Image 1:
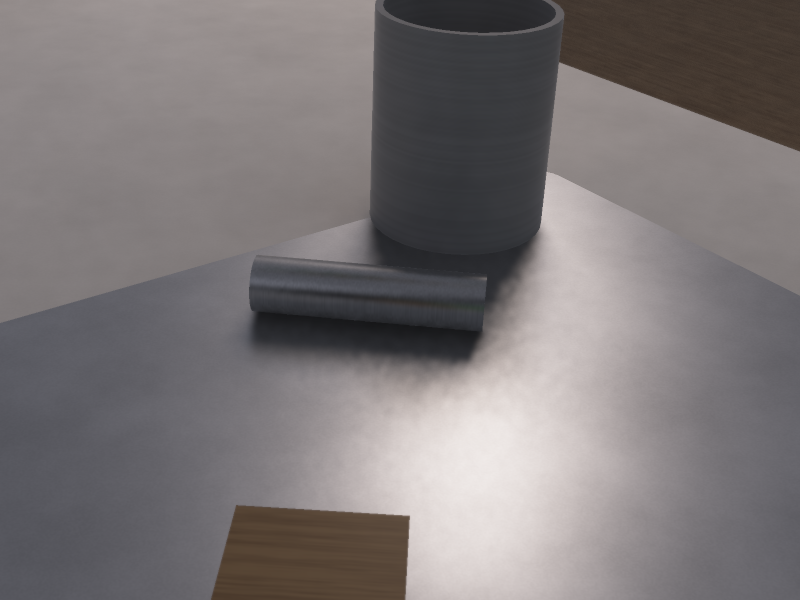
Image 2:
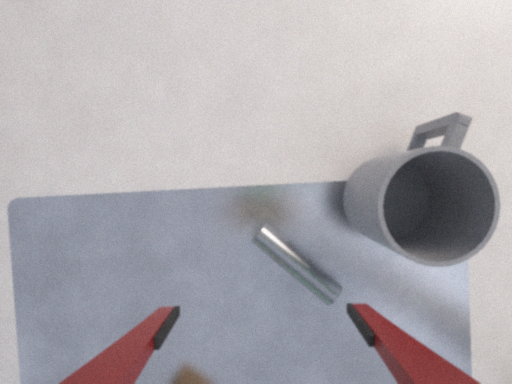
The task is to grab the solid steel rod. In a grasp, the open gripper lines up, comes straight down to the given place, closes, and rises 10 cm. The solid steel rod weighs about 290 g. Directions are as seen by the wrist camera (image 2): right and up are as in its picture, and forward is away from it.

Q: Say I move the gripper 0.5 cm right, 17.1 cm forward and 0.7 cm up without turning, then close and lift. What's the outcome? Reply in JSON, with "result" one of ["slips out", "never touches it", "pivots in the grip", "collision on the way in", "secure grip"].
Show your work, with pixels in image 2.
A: Open fingertips: (226, 239) and (304, 238)
Their height above the table: 1.9 cm
Way in: clear.
The fingers overlap it by 0.4 cm from their tips.
They meet a corner or a slope.
That's too steep for friction to hold.
Answer: {"result": "slips out"}

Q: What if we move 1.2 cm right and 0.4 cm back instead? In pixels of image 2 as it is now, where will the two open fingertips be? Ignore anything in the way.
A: (207, 313) and (377, 310)

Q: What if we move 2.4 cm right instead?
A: (236, 310) and (402, 307)

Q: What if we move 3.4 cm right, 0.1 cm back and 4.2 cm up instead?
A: (259, 213) and (427, 210)

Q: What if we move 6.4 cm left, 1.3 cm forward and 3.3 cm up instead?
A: (49, 230) and (200, 228)

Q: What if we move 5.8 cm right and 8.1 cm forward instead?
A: (294, 268) and (402, 267)

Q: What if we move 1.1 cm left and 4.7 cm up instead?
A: (153, 200) and (319, 197)

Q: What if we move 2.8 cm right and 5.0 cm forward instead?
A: (247, 281) and (372, 279)

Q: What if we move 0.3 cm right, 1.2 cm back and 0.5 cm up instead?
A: (180, 307) and (361, 305)
